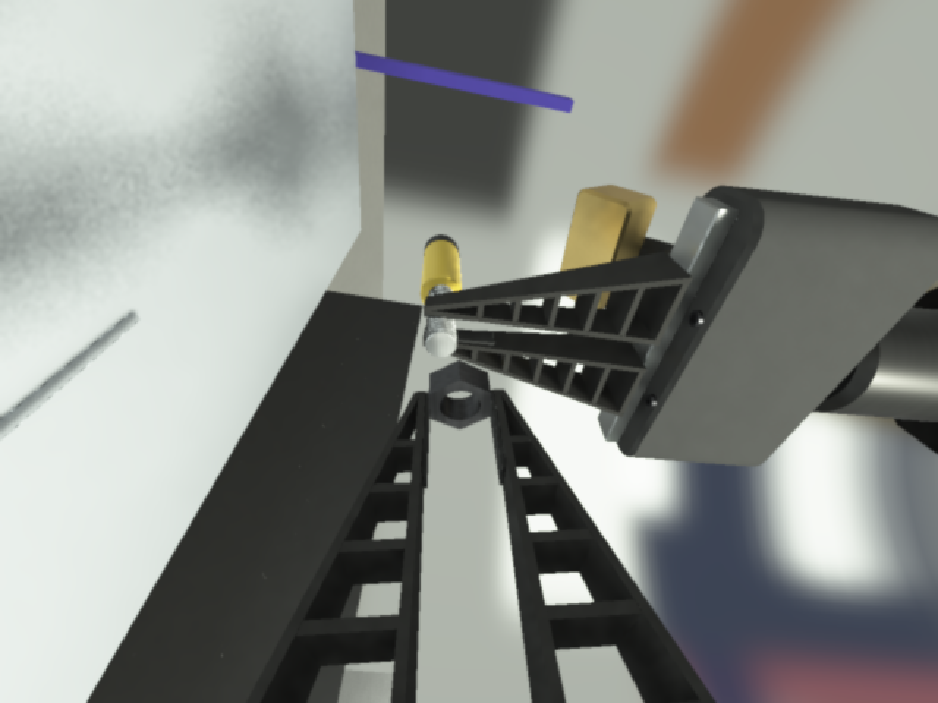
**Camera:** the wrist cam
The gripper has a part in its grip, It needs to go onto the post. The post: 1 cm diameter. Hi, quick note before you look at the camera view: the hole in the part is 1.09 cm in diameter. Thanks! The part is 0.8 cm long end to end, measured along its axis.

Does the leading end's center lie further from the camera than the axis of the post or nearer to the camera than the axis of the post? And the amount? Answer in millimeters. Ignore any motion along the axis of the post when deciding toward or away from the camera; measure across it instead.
3 mm further

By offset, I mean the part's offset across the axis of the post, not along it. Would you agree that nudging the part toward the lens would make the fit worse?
No

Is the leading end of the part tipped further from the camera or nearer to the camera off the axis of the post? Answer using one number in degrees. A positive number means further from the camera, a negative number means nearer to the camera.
0

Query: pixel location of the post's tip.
(441, 345)

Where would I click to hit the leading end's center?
(458, 384)

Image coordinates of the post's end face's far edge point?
(441, 357)

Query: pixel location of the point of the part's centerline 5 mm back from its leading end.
(459, 397)

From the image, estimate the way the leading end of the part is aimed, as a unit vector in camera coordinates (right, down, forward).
[-0.06, -0.60, 0.80]

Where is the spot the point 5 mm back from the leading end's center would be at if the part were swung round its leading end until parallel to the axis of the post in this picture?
(459, 397)

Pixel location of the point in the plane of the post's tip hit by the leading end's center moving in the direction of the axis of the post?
(457, 352)
